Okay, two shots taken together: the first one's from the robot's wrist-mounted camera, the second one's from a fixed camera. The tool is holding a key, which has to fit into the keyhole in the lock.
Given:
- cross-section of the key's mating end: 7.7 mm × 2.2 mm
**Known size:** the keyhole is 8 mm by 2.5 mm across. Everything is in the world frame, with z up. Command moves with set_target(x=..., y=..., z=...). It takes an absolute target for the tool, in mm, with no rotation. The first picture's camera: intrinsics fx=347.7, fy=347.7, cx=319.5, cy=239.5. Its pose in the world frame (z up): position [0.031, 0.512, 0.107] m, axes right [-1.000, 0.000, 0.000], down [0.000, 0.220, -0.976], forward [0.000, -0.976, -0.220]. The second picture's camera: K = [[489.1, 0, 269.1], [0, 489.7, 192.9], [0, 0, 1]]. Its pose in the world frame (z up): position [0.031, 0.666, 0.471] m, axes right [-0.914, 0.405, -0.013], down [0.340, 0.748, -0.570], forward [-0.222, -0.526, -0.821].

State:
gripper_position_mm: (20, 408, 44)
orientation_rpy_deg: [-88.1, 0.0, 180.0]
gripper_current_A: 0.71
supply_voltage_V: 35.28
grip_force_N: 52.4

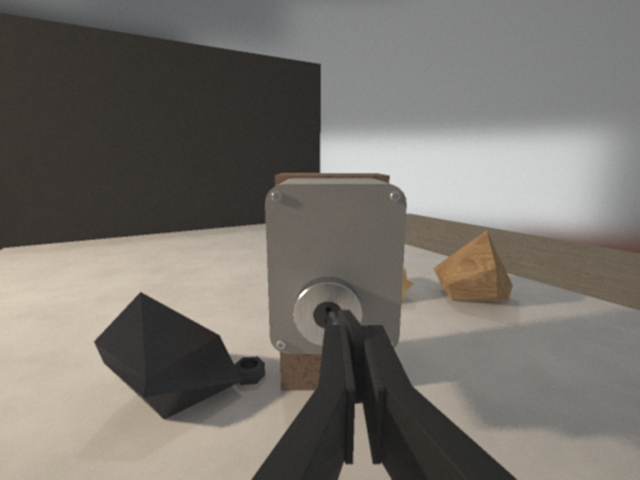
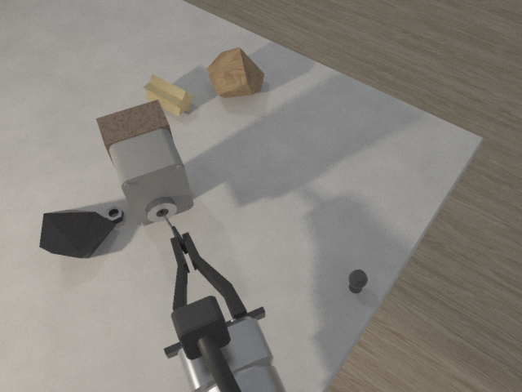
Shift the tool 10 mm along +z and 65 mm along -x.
set_target(x=-45, y=408, z=54)
